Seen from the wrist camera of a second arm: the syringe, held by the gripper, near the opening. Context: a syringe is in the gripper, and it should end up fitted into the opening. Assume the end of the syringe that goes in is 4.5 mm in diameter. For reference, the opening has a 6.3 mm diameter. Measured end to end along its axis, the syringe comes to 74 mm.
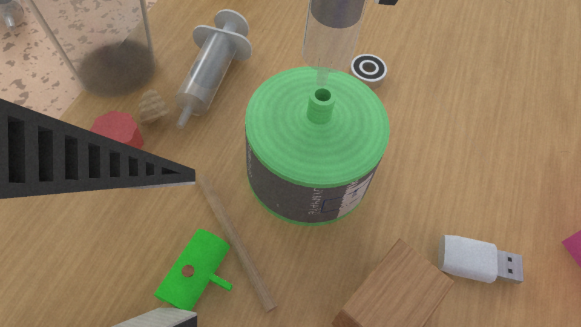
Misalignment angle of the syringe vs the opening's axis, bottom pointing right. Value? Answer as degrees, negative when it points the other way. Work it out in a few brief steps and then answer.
Bottom at (321, 82)
30 mm back along its center line: (334, 15)
If it were straight, that would be at (333, 15)
The difference has a component of 1.2 px right
At about 3.33 px/mm, that's 1.2 / 3.33 = 0.4 mm
Its tail end leans asin(0.4 / 30) = 1° that way, so its bottom points left
So: -1
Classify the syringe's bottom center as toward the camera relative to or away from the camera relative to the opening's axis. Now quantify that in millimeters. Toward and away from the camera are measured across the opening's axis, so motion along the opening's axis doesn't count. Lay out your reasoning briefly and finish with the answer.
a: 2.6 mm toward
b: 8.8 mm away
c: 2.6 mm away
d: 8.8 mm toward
Bottom at (321, 82), opening at (322, 94)
Gap along the axis ≈ 9.4 mm
Pushed straight in, it lands at (317, 99)
Its miss has a component of 5.3 px toward the camera
Scale that way ≈ 2.05 px/mm
Offset = 5.3 / 2.05 = 2.6 mm
So: a
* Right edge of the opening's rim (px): (331, 96)
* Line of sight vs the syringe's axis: 42 degrees
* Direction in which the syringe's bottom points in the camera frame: [-0.08, 0.52, 0.85]
